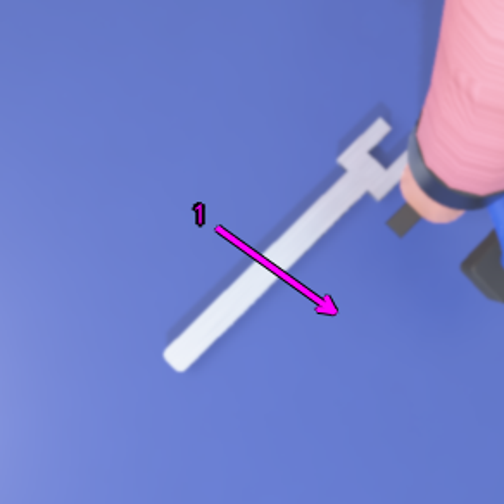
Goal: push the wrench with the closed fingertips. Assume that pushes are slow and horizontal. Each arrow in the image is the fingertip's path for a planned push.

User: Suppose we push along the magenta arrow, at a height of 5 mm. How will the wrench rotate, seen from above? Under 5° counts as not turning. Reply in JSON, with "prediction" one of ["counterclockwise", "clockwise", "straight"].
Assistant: {"prediction": "counterclockwise"}

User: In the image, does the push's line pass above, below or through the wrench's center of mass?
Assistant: Below it

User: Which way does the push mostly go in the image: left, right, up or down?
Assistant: right

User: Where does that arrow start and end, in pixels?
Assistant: From (218, 229) to (333, 311)
